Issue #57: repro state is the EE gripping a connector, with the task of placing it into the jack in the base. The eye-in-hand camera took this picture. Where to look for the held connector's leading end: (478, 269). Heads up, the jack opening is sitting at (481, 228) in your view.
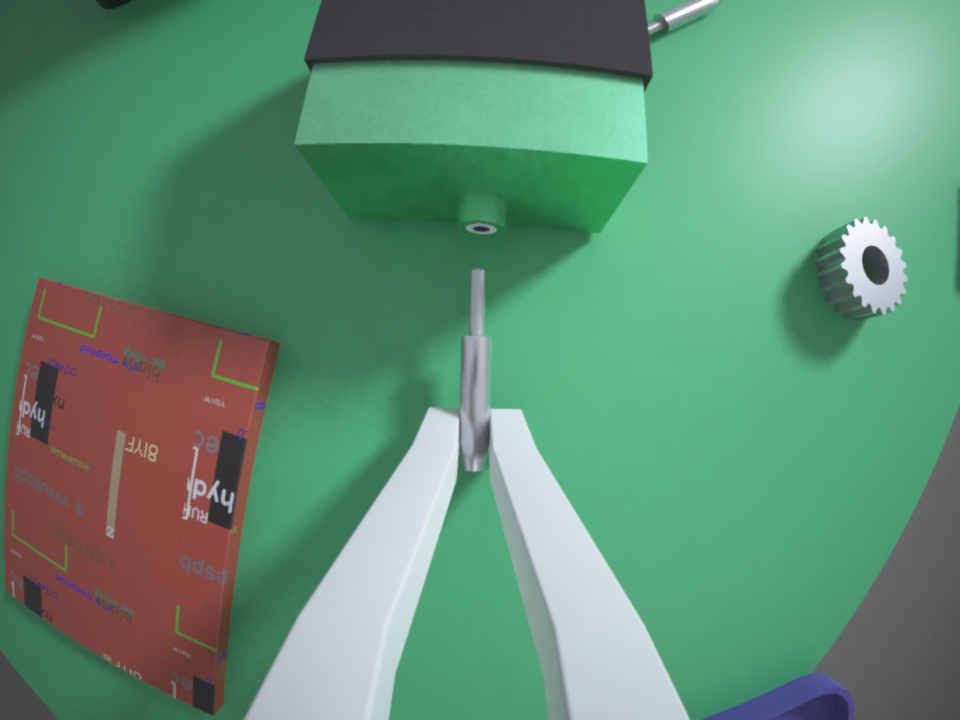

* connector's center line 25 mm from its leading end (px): (475, 364)
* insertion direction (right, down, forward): [0.07, -0.99, 0.08]
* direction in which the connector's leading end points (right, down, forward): [0.02, -1.00, 0.03]
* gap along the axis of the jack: 10 mm
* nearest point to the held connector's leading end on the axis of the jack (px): (478, 265)
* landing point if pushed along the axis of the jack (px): (480, 233)
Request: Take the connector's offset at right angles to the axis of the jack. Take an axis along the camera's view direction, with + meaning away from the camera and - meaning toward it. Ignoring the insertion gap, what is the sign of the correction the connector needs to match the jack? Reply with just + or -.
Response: -
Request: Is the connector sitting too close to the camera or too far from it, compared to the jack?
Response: Too far
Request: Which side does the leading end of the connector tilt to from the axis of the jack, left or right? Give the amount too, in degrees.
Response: 3° left
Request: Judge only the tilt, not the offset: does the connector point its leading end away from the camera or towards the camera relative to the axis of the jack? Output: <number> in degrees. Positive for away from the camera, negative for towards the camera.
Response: -2
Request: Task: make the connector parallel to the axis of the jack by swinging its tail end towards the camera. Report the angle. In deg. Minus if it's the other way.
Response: 2
